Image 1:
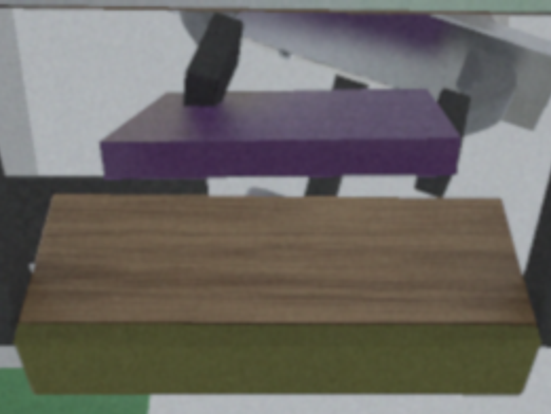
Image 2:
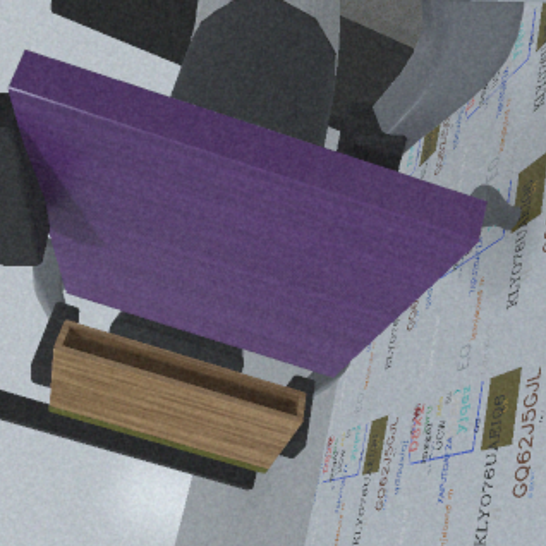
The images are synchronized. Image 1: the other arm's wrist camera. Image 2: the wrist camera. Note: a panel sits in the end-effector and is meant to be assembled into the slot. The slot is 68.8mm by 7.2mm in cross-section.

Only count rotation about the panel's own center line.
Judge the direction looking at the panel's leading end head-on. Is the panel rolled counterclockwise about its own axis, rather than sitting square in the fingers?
yes
